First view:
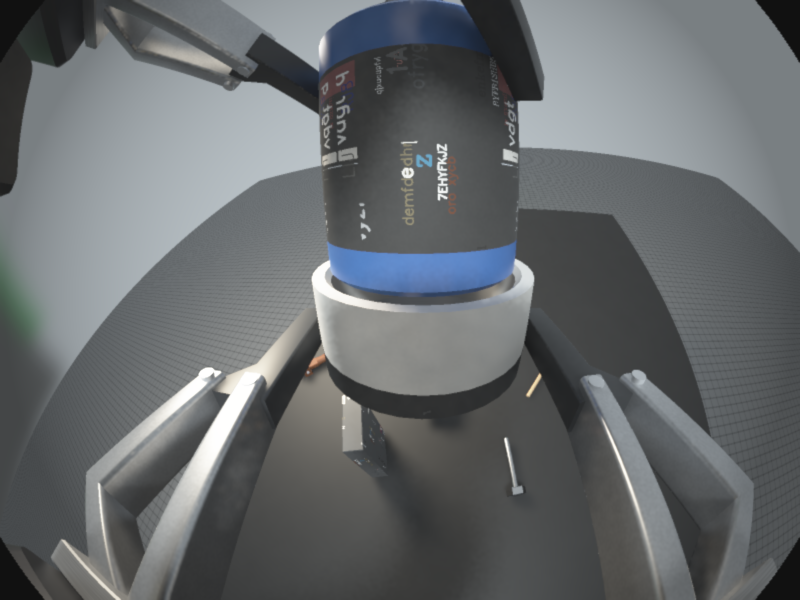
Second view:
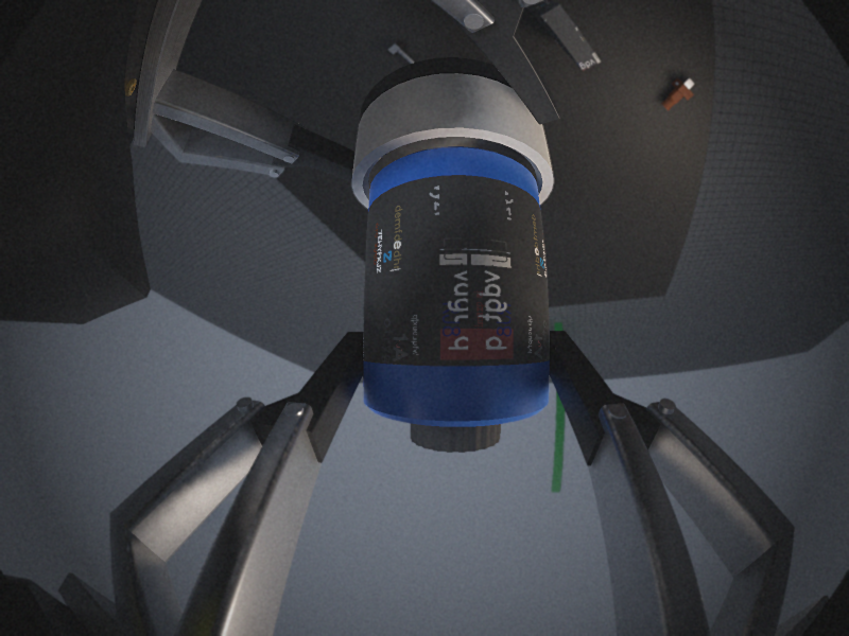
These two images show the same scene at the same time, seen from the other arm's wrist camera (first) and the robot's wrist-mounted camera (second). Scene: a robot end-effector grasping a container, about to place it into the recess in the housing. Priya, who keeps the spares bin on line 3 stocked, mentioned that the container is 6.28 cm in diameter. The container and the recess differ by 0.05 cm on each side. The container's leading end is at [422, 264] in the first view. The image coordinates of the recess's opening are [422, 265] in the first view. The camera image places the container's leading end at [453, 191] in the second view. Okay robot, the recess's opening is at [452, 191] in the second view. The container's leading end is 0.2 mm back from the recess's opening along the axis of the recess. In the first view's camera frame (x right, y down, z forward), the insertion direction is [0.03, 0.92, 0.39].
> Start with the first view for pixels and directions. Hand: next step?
It's lined up and straight, so guide it straight in.
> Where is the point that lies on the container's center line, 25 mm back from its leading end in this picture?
[421, 192]
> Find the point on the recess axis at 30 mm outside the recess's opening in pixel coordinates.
[421, 177]
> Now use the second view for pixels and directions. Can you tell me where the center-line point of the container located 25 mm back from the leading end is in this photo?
[455, 253]
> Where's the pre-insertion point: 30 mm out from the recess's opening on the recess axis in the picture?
[454, 266]
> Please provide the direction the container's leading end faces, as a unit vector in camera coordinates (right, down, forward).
[0.00, -1.00, 0.09]
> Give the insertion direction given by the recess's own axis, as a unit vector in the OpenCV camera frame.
[0.00, -1.00, 0.09]
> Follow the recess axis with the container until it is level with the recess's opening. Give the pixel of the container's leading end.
[453, 191]
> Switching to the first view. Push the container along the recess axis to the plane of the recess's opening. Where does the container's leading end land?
[422, 265]
